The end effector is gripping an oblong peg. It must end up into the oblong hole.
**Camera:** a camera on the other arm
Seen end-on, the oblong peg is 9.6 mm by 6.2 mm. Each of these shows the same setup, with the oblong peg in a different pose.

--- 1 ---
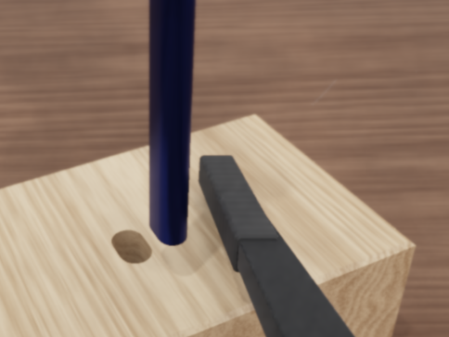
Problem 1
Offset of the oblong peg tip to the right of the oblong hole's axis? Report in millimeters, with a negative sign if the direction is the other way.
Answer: 7.7
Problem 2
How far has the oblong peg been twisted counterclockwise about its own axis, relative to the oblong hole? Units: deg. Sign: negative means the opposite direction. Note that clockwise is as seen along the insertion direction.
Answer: -1.4

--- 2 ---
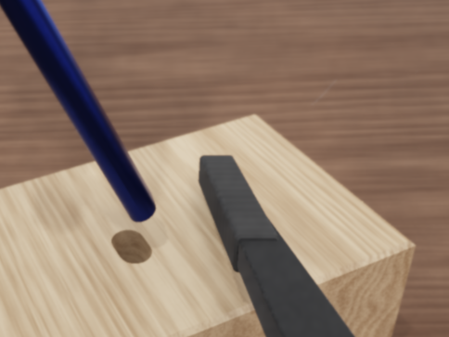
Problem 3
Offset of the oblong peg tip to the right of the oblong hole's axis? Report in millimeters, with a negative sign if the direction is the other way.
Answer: 2.3
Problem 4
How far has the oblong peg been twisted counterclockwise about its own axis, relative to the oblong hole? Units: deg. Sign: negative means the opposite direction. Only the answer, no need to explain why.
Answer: -15.5

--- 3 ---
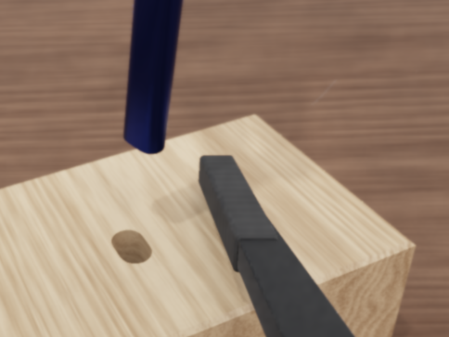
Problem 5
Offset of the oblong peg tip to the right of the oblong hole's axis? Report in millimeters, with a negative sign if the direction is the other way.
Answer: 2.9
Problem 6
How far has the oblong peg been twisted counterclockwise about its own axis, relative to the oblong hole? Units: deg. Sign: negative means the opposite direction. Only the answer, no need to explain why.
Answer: 19.8

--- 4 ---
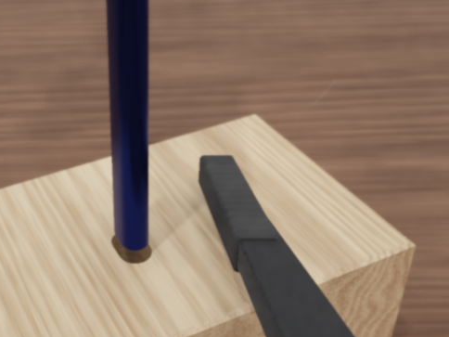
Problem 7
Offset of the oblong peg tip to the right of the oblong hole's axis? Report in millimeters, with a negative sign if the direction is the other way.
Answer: 0.0
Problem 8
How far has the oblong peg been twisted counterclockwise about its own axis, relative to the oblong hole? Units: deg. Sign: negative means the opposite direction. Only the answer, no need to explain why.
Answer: 0.0

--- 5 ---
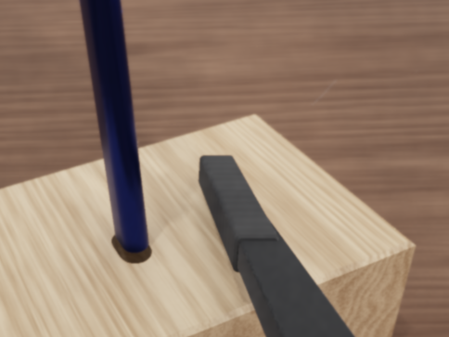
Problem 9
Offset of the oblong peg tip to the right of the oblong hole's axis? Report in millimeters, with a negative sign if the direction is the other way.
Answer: 0.1
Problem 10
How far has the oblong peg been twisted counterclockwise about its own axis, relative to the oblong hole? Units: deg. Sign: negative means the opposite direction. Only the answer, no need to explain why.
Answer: -0.1

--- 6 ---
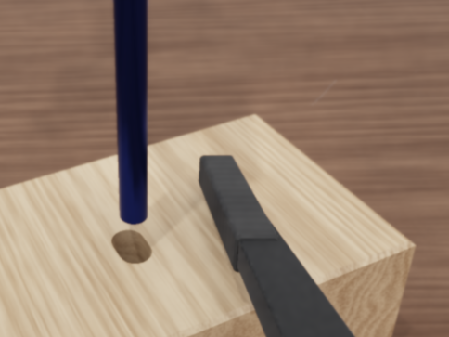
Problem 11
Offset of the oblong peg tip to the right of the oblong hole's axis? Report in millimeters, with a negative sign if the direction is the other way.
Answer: 0.5
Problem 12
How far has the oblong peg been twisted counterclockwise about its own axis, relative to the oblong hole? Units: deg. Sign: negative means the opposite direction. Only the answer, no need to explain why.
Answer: -24.6

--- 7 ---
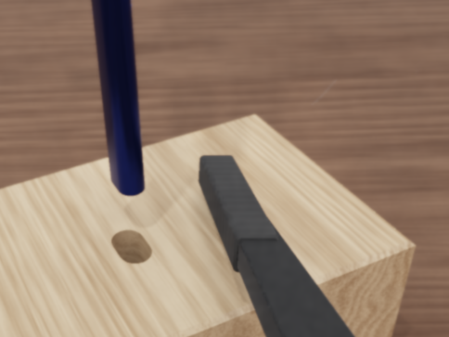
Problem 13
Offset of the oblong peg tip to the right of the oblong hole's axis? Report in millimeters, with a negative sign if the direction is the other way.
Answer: -0.5
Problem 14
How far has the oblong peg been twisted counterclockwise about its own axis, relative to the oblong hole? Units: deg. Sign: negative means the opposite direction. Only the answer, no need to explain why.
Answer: 0.2

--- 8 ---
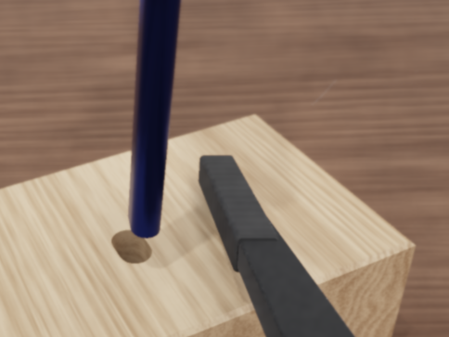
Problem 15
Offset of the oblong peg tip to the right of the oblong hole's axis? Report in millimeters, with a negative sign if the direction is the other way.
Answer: 2.7
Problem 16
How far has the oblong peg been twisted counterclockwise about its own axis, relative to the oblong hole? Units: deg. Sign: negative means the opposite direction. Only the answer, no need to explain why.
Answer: -18.0
